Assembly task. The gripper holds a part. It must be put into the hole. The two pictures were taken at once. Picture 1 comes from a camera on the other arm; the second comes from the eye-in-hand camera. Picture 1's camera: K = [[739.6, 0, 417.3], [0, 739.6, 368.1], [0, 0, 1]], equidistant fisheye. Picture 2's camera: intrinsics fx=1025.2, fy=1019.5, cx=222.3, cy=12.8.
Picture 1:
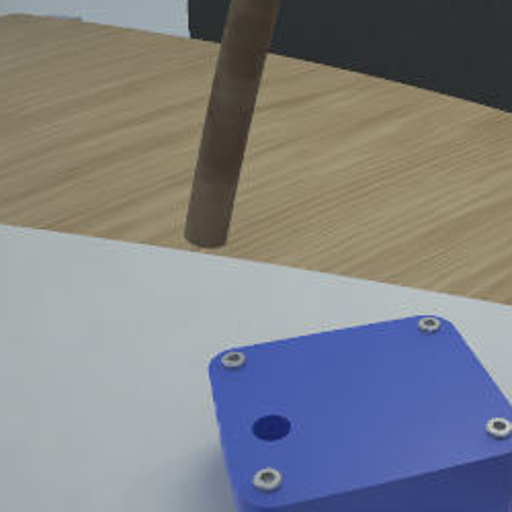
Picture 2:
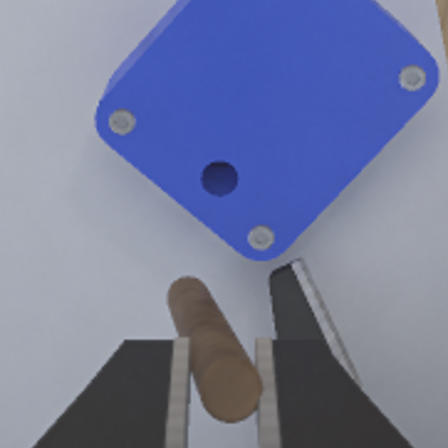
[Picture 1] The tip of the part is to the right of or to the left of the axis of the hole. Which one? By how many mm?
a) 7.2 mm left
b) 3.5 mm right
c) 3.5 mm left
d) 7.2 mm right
a
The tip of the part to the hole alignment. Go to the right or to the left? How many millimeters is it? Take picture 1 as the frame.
Right, 7.2 mm
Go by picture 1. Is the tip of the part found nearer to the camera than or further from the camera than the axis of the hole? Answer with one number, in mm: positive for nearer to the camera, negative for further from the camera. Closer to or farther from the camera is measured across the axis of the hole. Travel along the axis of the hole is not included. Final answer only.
0.6
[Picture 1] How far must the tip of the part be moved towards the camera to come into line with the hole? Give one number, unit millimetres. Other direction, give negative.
-0.6
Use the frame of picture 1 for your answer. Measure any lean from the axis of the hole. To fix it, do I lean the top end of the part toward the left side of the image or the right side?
Left side
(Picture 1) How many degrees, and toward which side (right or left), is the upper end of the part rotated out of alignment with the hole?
16° to the right
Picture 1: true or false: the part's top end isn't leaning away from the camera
false
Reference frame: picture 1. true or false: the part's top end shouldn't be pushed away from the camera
true
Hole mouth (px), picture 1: (271, 427)
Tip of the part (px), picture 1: (204, 241)
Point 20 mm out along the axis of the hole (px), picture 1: (261, 335)
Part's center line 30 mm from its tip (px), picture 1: (246, 41)
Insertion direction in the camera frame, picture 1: [-0.04, 0.80, 0.60]
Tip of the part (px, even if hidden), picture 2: (187, 297)
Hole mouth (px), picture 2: (219, 178)
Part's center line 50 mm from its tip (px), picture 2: (228, 383)
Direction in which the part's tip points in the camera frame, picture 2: [-0.12, 0.09, 0.99]
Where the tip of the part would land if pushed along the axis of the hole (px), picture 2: (194, 205)
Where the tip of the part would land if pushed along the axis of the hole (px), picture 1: (232, 435)
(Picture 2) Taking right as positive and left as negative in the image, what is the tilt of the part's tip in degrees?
-6°
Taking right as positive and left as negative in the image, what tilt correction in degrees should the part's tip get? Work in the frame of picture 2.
6°
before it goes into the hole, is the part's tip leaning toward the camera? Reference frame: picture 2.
no
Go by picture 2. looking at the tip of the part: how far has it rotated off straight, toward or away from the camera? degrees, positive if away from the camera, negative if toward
+16°
